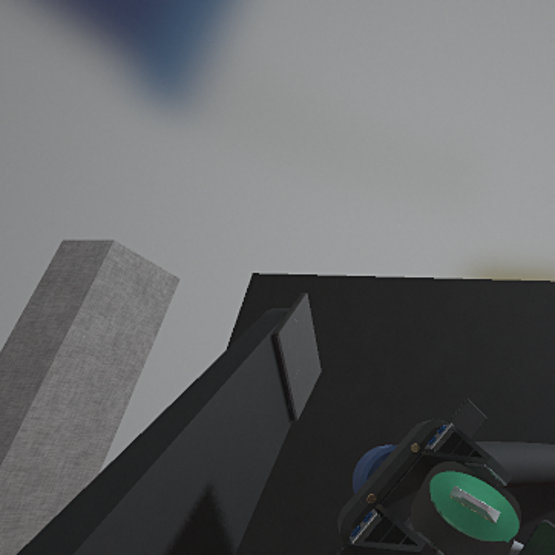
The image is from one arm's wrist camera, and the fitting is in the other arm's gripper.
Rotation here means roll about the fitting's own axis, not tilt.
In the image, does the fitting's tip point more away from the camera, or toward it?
toward
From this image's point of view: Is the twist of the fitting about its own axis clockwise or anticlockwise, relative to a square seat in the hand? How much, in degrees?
anticlockwise, 11°
